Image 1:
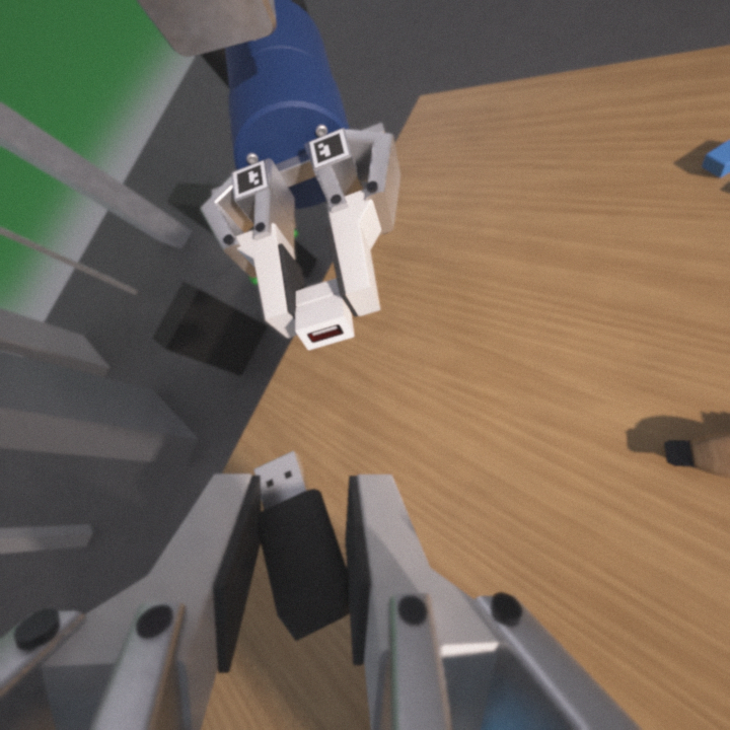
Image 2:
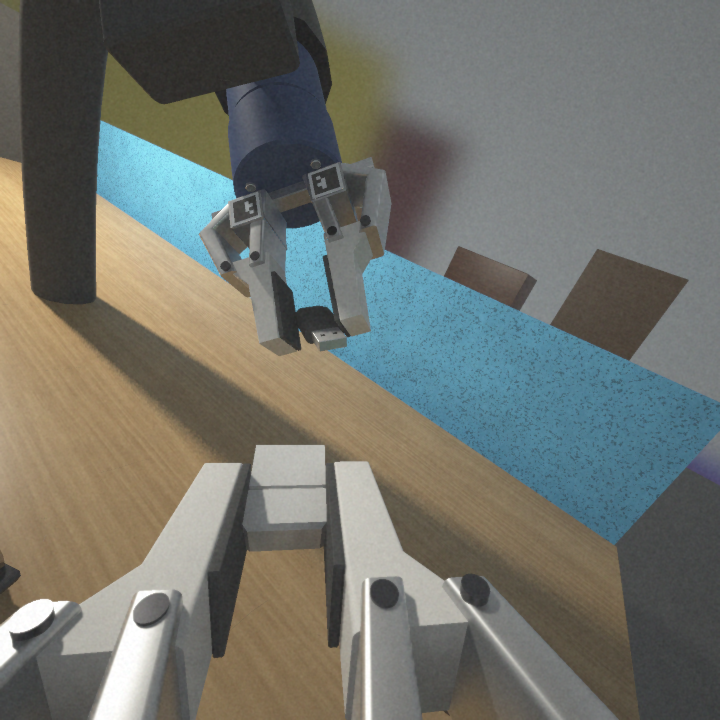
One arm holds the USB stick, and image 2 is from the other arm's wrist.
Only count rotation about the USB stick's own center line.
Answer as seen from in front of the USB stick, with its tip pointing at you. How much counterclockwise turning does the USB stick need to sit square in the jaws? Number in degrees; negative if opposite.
17
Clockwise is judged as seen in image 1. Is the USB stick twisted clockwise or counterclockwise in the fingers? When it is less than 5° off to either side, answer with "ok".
Counterclockwise
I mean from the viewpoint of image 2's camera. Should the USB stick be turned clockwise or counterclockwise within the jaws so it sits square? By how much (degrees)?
Counterclockwise, 17°
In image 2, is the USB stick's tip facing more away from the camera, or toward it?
Toward
